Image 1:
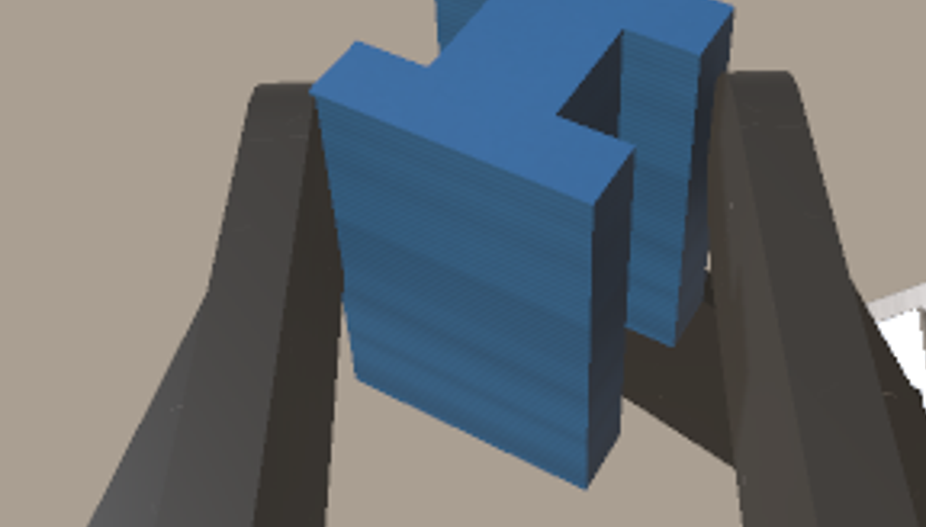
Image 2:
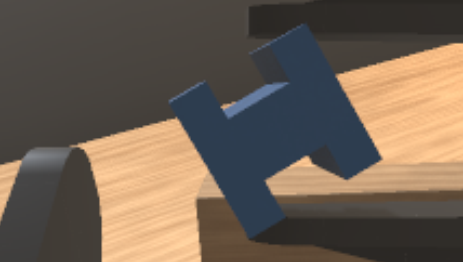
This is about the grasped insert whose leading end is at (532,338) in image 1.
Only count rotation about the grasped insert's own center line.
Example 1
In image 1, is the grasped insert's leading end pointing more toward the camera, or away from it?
Away
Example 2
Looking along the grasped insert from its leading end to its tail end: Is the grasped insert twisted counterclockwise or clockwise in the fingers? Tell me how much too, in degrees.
Counterclockwise, 30.5°
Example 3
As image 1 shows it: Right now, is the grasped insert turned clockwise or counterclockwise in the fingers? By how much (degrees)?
Clockwise, 30.5°
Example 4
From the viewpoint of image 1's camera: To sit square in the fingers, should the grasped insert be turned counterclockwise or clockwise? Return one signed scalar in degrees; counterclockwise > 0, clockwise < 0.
30.5
